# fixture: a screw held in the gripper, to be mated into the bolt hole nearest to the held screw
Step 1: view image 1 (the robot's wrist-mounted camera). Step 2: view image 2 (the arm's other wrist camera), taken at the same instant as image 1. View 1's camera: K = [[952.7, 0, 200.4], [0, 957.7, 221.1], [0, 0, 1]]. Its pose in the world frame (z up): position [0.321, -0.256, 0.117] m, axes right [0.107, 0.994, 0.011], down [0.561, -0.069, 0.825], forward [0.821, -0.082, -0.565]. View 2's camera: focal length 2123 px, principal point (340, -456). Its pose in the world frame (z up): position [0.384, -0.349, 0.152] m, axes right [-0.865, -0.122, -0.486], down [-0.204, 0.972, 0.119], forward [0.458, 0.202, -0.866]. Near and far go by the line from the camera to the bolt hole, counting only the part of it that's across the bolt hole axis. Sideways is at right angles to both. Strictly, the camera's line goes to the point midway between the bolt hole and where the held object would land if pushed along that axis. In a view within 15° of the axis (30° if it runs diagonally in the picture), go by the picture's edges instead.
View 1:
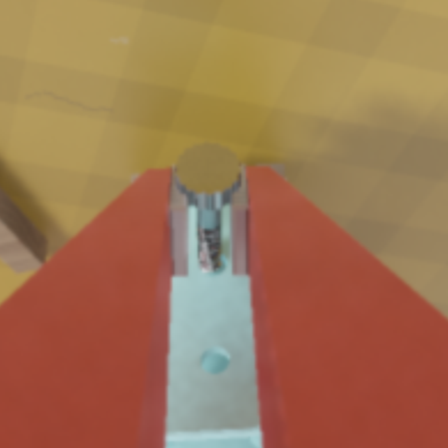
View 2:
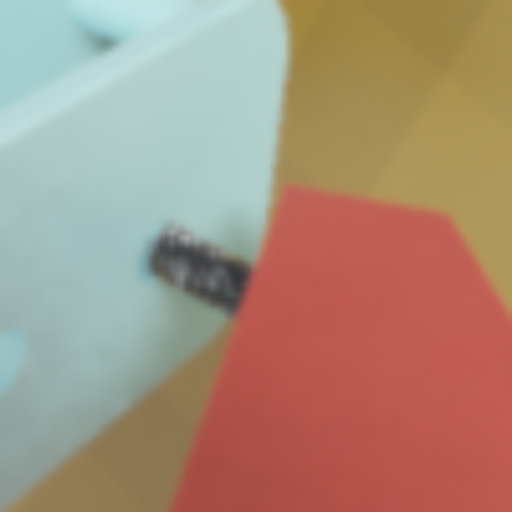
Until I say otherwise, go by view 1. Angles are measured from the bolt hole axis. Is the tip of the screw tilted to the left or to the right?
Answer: The tip is tilted to the left.

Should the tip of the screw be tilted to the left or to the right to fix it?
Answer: The tip should be tilted to the right.

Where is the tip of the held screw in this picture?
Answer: (209, 263)

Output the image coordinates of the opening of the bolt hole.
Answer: (213, 263)

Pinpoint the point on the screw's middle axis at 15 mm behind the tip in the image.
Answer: (208, 210)

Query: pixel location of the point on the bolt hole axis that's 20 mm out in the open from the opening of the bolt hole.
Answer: (200, 192)

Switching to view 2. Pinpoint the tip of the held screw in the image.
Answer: (160, 247)

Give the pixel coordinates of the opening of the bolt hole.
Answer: (156, 252)

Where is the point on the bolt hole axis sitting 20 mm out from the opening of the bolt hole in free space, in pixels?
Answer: (401, 358)

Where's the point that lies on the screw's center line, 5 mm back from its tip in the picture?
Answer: (218, 277)

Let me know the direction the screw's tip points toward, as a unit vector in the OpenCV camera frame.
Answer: [-0.85, -0.29, 0.43]

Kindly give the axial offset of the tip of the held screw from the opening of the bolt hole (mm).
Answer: 0.3 mm

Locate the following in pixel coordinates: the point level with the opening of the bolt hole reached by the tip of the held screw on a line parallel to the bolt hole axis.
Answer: (157, 245)

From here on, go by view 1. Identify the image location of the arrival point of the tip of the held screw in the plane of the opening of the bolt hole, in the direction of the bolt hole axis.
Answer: (210, 264)
